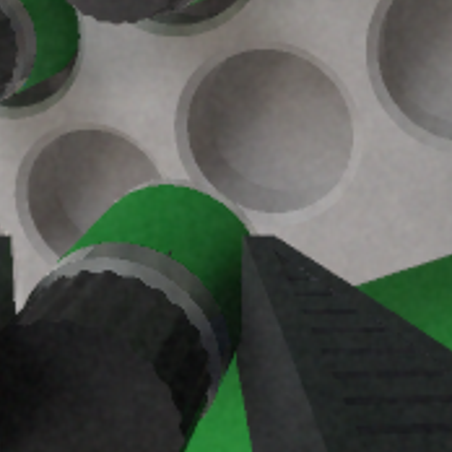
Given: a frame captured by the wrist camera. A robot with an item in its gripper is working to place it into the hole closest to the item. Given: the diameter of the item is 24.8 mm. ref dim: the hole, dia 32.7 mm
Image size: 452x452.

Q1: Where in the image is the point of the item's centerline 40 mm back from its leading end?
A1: (87, 400)
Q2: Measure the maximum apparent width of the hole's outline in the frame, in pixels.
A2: 172 px
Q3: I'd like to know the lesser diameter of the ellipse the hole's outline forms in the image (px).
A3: 160 px
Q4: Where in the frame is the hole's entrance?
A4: (266, 135)
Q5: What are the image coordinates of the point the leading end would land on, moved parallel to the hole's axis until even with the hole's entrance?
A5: (258, 161)
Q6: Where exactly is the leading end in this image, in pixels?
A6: (183, 256)
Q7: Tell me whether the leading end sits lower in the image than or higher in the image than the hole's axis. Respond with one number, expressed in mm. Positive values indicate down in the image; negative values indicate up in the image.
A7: 5
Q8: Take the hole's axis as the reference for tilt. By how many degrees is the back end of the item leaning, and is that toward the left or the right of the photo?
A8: 3°, toward the right.
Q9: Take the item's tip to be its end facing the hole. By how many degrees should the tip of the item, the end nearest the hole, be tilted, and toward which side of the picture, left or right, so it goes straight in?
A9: 3° to the right
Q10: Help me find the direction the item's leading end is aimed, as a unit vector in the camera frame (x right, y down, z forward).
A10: [0.31, -0.42, 0.85]
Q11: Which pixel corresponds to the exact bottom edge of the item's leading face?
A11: (181, 319)
